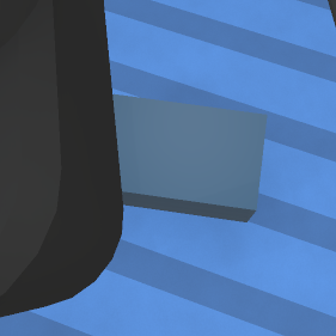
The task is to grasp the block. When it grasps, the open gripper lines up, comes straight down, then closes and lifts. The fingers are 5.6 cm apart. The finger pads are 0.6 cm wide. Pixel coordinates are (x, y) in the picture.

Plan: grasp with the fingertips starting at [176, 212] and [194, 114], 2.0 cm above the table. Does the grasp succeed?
Yes.
